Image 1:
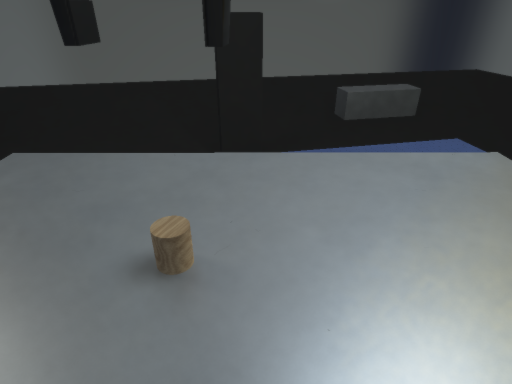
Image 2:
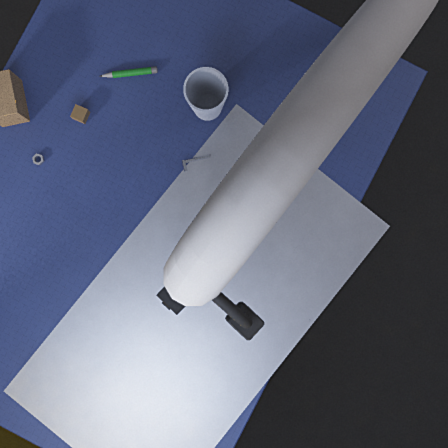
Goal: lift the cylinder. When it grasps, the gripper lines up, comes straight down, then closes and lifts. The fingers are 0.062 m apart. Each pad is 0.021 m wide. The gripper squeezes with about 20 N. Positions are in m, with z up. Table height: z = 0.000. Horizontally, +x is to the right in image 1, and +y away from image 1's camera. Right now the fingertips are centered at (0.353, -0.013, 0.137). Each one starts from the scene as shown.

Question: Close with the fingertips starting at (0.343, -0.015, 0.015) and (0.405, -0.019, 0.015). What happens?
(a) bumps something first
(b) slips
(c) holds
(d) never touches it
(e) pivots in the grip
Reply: a

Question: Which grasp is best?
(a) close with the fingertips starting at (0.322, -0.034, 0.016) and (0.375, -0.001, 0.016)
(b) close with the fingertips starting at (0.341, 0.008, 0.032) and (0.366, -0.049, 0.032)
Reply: (a)

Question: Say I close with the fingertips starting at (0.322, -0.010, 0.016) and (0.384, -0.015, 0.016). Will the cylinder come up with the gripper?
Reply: Yes
